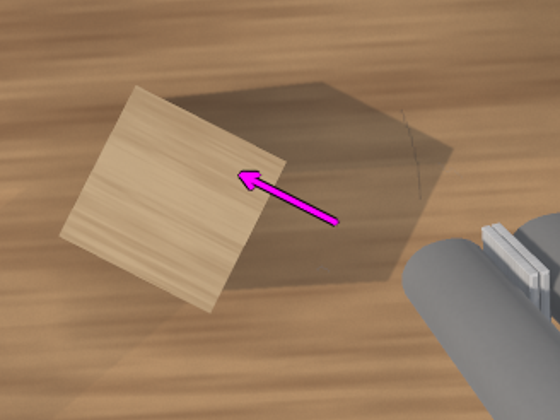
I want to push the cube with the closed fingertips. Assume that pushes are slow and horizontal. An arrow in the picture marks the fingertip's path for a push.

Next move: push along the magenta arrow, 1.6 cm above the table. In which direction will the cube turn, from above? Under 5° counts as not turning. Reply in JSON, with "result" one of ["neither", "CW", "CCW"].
{"result": "CCW"}
